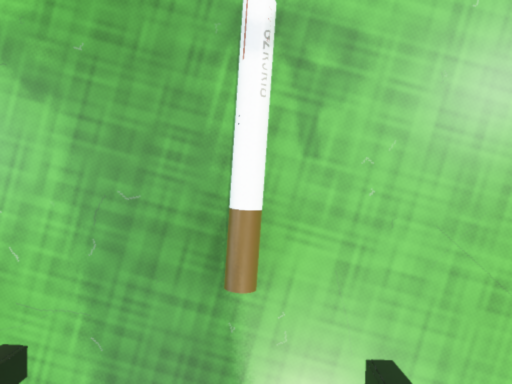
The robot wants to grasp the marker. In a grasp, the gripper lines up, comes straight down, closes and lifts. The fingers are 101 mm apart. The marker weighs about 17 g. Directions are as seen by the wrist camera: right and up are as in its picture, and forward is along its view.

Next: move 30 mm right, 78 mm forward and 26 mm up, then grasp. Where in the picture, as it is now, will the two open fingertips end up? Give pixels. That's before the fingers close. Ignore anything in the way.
[178, 242] and [381, 249]

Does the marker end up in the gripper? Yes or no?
Yes

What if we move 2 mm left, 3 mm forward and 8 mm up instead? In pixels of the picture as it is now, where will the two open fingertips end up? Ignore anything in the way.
[26, 331] and [353, 344]

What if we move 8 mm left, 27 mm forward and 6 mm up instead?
[49, 313] and [322, 324]
